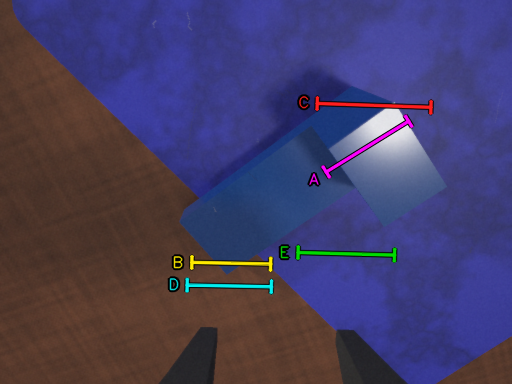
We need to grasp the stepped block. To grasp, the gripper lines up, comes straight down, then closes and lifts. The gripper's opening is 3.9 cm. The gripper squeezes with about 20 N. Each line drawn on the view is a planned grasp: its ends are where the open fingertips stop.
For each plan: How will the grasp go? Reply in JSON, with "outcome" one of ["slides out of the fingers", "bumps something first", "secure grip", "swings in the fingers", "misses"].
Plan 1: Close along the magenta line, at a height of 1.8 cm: {"outcome": "secure grip"}
